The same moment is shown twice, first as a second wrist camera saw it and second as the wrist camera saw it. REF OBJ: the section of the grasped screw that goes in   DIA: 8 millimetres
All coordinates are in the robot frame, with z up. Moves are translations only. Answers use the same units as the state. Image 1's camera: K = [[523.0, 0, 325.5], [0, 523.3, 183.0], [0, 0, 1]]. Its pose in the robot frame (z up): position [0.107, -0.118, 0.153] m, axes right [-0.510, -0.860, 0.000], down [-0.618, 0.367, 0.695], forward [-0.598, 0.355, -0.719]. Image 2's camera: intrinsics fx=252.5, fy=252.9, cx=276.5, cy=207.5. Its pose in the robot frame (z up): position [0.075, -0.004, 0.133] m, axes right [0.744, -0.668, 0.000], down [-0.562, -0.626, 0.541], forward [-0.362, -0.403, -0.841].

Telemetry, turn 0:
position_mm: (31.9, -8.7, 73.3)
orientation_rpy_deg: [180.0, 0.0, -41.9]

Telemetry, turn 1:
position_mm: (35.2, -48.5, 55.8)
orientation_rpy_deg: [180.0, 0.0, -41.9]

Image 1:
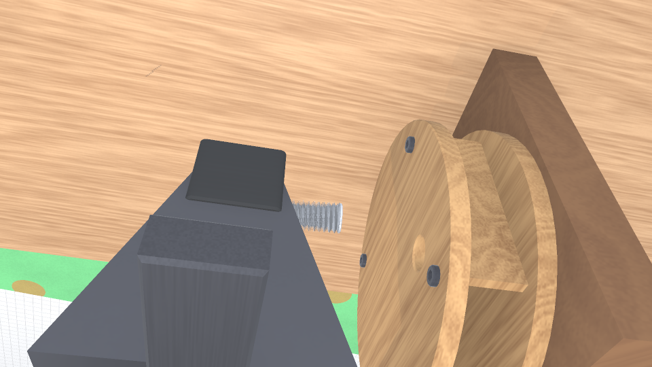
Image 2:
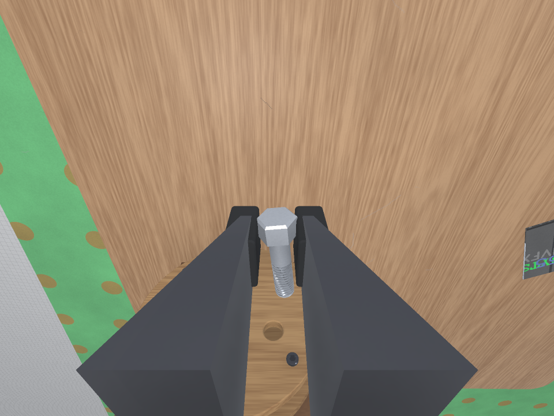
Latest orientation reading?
[180.0, 0.0, -41.9]

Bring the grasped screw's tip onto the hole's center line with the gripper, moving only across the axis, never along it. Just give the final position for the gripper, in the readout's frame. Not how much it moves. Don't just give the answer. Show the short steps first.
Now at (35.2, -48.5, 55.8)
Move by (-3.7, 3.3, 4.1)
x: 35.2 - 3.7 = 31.5
y: -48.5 + 3.3 = -45.2
z: 55.8 + 4.1 = 59.9
Answer: (31.5, -45.2, 59.9)

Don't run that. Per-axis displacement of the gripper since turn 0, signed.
(3.3, -39.8, -17.5)
